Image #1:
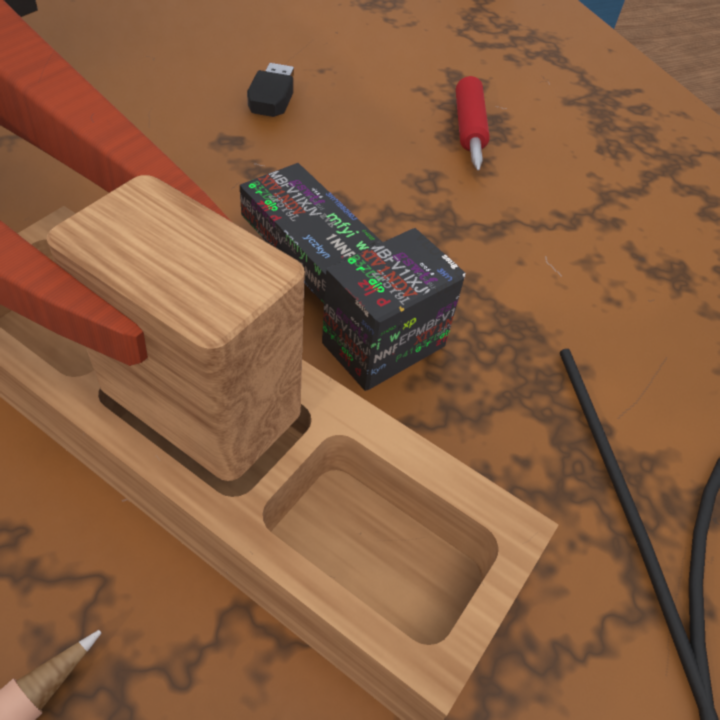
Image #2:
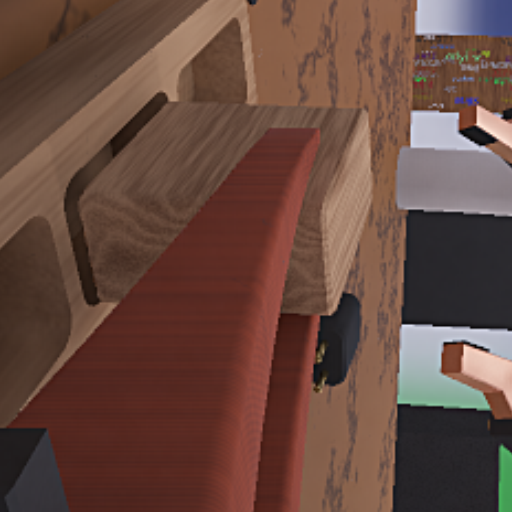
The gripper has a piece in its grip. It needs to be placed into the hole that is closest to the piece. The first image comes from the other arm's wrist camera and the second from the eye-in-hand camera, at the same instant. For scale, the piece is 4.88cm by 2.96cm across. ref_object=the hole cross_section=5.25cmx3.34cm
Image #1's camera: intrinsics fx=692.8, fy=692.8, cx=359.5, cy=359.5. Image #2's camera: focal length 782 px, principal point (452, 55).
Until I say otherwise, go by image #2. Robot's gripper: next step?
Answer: It's lined up and straight, so guide it straight in.
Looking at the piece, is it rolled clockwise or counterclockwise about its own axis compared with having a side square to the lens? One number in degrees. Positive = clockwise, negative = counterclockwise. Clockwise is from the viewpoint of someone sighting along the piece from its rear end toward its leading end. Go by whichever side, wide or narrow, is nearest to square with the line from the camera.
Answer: -33.8
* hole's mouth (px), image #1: (205, 405)
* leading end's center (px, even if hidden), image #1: (200, 398)
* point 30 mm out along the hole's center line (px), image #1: (193, 333)
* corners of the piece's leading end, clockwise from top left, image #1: (98, 385), (174, 324), (302, 410), (230, 484)
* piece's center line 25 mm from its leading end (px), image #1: (190, 338)
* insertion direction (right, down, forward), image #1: [-0.08, 0.62, 0.78]
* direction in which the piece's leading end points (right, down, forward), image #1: [-0.08, 0.62, 0.78]
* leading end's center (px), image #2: (137, 193)
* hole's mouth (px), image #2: (131, 190)
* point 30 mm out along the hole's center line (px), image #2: (250, 195)
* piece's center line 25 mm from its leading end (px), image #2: (237, 198)
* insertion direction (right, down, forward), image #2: [-1.00, -0.03, 0.08]
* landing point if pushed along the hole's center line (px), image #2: (128, 193)
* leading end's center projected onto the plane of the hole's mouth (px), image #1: (201, 402)
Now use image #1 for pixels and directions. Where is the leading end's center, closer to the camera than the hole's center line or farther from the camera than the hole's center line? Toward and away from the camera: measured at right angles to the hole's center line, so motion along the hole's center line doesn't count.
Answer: farther
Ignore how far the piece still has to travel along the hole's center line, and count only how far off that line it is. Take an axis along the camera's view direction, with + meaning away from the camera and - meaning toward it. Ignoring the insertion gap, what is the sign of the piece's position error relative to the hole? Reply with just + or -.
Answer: +
